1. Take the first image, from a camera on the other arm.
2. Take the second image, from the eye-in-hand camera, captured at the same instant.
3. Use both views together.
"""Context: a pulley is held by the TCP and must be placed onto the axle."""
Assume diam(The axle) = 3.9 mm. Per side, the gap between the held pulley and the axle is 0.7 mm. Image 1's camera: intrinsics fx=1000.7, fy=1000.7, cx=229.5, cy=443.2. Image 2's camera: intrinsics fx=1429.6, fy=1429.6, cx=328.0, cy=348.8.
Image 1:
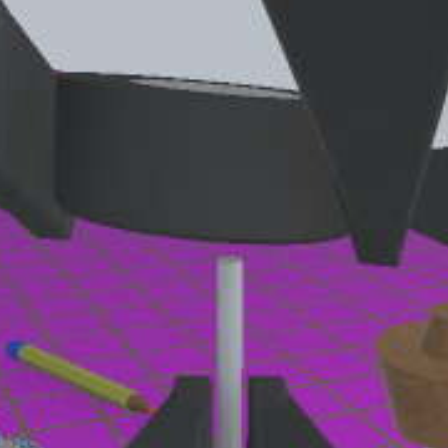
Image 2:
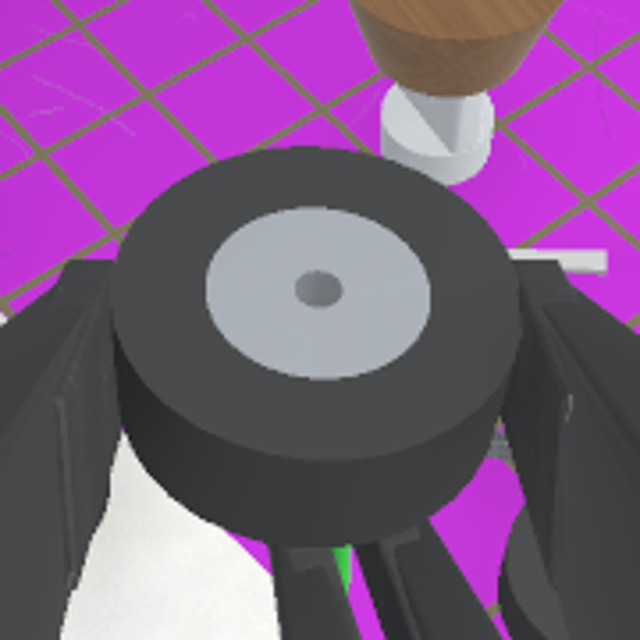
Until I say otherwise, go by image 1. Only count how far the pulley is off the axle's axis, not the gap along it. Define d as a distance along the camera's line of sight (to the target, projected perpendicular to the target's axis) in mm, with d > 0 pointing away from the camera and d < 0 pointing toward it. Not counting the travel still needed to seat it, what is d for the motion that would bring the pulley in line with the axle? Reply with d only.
1.1
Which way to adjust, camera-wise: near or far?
Far.
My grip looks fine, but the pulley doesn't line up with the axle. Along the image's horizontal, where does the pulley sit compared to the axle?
To the left of it.
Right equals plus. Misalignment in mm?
-3.6 mm
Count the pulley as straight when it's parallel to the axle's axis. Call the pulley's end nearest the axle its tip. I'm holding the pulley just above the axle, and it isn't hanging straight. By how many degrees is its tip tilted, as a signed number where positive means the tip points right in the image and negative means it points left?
-5°
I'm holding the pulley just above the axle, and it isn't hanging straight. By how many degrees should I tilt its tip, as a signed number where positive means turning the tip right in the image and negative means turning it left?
5°
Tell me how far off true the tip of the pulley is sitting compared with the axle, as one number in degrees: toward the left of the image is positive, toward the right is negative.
5°
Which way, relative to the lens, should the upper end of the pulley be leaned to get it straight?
Toward the lens
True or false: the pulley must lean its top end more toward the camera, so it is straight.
True
